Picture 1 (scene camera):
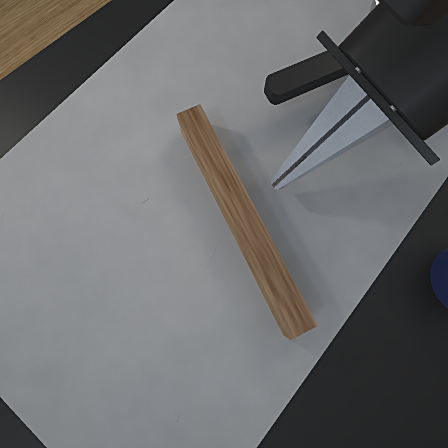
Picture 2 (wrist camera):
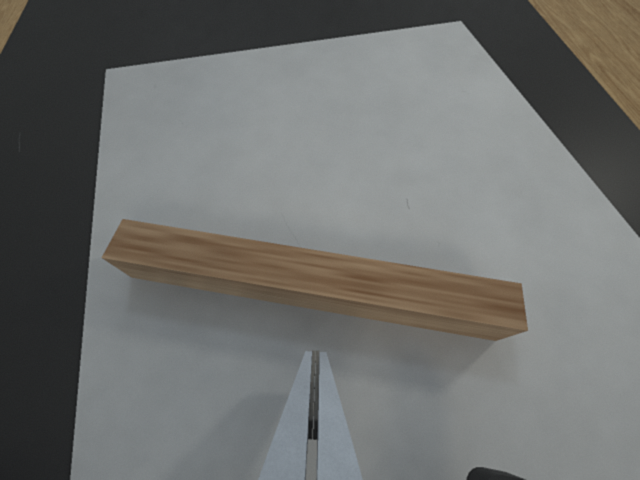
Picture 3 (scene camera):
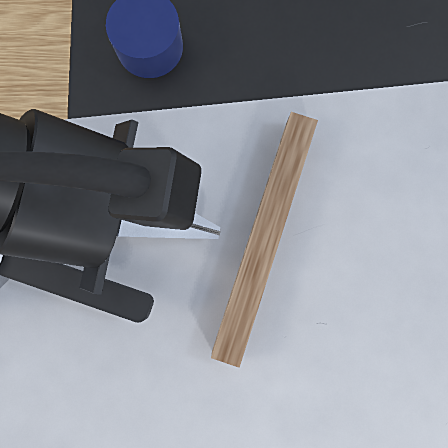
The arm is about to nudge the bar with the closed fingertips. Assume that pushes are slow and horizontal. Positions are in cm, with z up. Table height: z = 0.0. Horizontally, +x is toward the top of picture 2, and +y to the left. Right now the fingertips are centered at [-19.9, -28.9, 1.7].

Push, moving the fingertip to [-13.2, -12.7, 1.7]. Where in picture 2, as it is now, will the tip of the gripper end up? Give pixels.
[32, 235]

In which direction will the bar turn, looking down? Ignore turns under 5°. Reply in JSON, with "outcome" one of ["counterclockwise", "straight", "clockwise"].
{"outcome": "straight"}
